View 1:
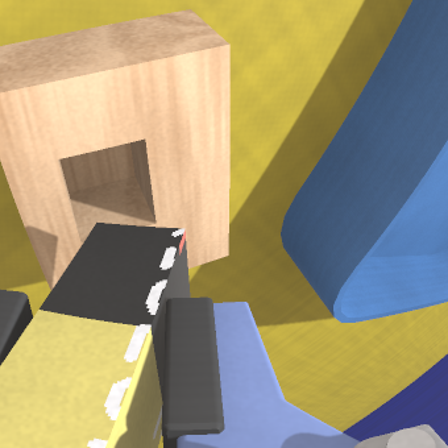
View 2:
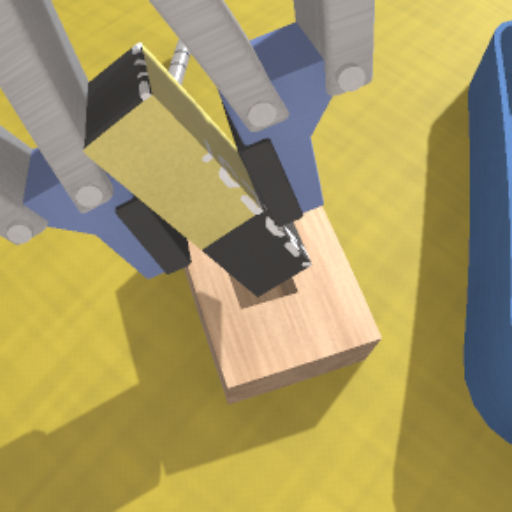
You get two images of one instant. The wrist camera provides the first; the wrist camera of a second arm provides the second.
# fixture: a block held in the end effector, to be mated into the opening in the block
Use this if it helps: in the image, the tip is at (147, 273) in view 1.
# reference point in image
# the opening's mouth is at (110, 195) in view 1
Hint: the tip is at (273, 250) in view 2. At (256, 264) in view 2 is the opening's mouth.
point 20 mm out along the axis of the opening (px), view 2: (260, 224)
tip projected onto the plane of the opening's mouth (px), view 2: (268, 279)
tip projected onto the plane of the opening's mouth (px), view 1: (123, 212)
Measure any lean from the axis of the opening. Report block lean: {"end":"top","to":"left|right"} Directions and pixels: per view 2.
{"end":"top","to":"left"}
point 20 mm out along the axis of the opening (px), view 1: (141, 277)
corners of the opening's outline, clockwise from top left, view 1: (57, 159), (145, 138), (156, 223), (81, 243)
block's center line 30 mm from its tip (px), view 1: (85, 416)
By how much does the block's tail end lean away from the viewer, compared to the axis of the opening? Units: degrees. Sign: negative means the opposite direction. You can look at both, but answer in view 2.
1
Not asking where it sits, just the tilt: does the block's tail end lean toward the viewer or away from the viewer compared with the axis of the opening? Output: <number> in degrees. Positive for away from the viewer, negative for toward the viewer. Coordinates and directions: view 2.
1
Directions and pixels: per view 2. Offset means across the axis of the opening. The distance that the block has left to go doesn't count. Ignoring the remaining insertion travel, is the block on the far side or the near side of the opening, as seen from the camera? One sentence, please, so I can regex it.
It is on the near side.
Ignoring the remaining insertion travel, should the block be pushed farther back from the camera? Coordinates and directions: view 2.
Yes.
